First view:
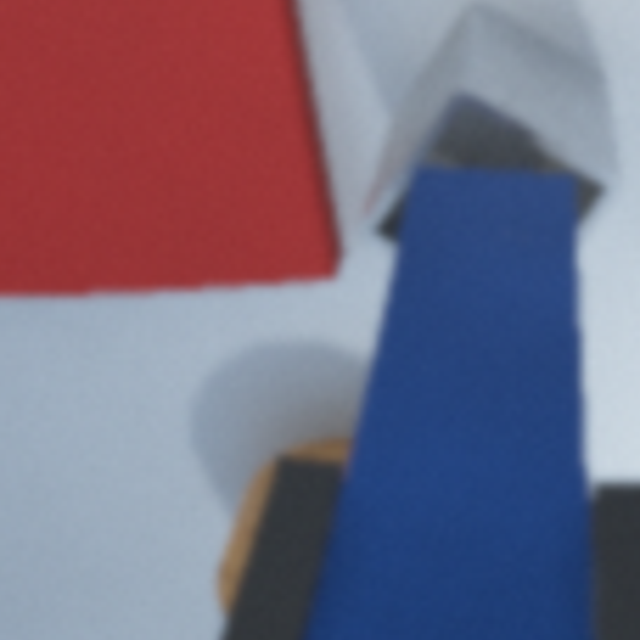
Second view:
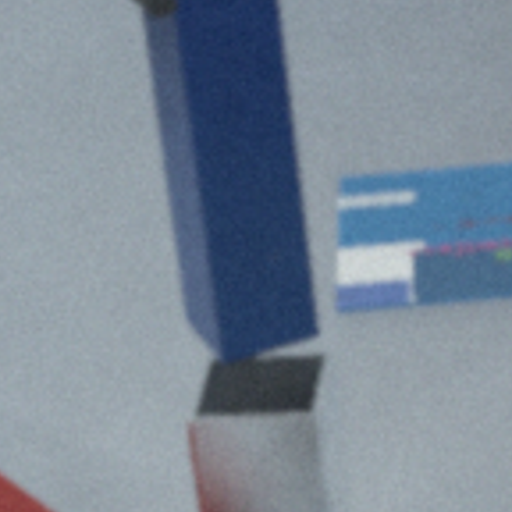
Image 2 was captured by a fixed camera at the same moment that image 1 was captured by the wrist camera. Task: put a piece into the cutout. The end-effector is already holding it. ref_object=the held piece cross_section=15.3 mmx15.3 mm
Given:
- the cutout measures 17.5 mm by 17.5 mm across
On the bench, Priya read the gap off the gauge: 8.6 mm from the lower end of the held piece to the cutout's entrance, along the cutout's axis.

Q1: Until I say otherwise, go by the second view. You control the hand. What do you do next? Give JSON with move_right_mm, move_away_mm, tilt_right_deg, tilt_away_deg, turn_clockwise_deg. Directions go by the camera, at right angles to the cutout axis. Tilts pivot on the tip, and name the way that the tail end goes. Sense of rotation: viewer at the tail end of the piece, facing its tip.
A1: {"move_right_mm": 0.1, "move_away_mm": -0.8, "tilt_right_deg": 0, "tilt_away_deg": 0, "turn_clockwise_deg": 29}
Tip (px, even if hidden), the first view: (489, 238)
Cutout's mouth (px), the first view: (489, 211)
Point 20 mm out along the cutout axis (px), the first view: (482, 296)
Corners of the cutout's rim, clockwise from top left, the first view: (463, 103), (608, 187), (514, 313), (372, 232)
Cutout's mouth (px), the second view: (261, 385)
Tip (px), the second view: (253, 332)
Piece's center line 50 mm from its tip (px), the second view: (212, 27)
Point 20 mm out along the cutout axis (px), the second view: (245, 268)
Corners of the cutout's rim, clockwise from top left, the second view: (211, 358), (325, 354), (312, 412), (194, 417)
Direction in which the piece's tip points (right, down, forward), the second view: [0.03, 0.89, 0.46]
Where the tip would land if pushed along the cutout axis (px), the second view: (260, 382)
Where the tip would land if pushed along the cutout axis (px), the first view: (491, 204)
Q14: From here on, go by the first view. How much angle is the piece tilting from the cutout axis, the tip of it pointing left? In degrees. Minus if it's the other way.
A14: 0
